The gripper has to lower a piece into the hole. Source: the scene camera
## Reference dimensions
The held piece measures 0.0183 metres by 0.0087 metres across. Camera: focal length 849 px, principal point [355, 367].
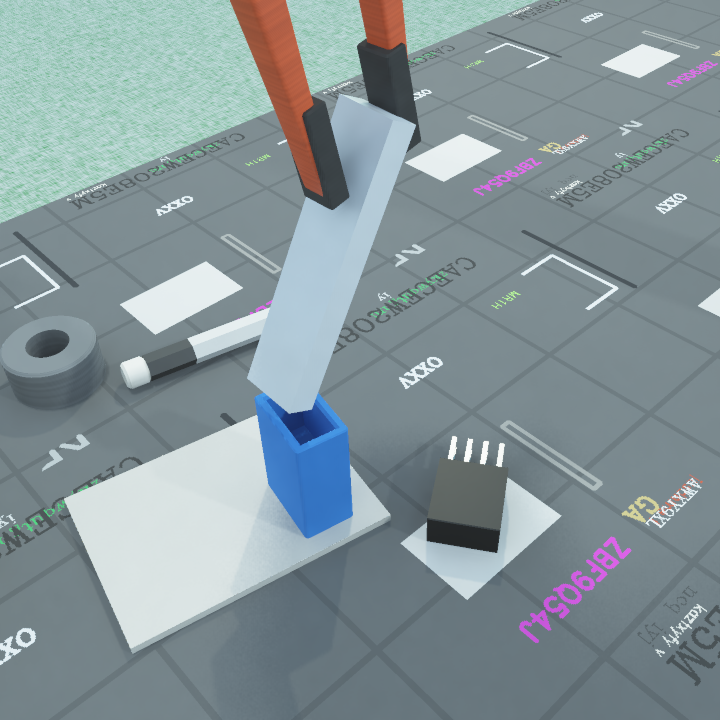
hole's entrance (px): [300, 412]
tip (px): [279, 393]
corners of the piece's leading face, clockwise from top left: [247, 378], [269, 375], [311, 409], [289, 413]
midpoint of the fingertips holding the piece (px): [363, 168]
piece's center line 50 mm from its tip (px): [337, 225]
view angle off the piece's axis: 63°
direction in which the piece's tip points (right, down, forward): [-0.33, 0.86, 0.39]
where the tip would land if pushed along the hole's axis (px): [282, 416]

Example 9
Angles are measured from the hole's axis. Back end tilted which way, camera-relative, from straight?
Away from the camera.

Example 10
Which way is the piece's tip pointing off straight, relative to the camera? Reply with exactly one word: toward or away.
toward

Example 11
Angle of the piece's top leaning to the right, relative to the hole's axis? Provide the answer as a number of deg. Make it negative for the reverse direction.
23

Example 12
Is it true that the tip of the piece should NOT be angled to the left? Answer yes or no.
yes

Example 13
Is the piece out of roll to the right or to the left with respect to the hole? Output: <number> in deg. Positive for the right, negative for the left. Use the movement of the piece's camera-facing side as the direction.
12

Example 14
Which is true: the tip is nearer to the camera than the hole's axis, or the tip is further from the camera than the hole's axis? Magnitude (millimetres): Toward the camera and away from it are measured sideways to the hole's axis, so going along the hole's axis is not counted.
nearer, 0.6 mm

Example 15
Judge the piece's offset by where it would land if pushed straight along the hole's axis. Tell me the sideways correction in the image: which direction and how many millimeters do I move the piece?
Right, 5.1 mm

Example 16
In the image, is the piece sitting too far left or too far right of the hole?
Left
